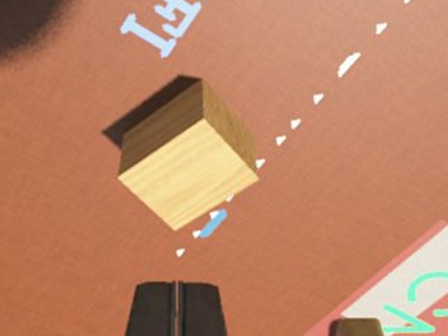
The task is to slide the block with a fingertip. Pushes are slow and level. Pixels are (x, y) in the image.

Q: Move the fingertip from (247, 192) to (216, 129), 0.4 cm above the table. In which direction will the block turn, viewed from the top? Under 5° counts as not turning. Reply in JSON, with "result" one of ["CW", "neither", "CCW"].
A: {"result": "CCW"}
